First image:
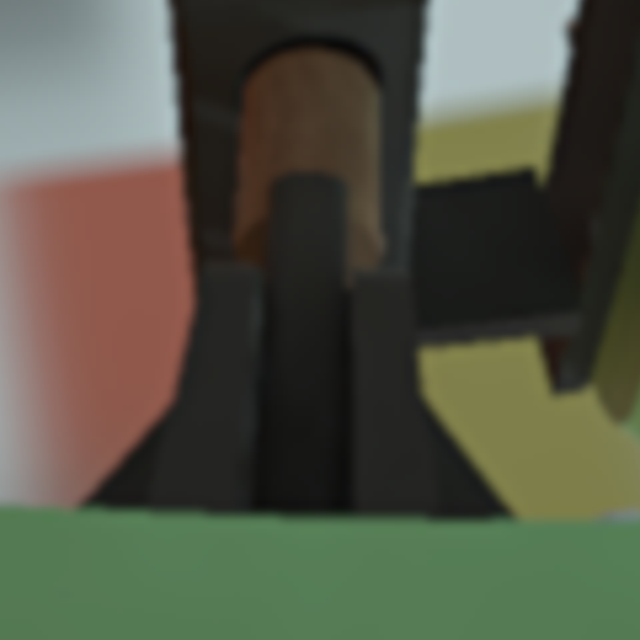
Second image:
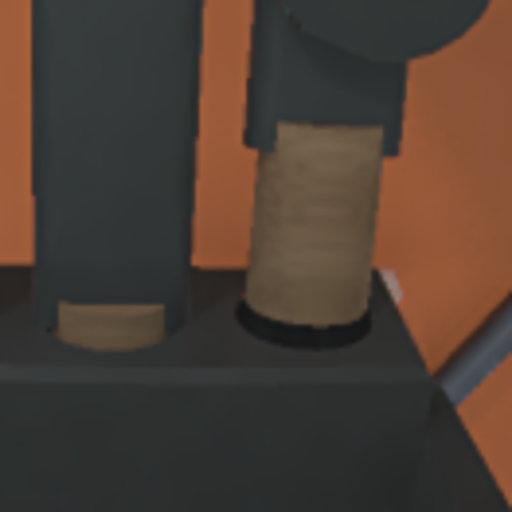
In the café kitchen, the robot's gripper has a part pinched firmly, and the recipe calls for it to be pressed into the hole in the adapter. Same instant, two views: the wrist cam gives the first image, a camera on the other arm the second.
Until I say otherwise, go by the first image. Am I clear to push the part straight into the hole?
No. Swing the part's tail end 9° right and 4° to the far side, pivoting on its tip. Then push it straight in.
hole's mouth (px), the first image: [310, 87]
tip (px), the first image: [311, 95]
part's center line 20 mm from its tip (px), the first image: [307, 259]
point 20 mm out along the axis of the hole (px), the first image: [342, 253]
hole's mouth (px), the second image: [304, 315]
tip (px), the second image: [305, 305]
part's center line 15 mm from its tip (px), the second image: [319, 163]
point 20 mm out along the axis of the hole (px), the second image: [321, 133]
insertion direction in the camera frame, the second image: [-0.02, 0.95, 0.31]
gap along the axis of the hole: 1 mm
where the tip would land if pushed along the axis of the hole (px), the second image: [304, 315]
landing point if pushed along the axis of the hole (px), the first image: [310, 86]
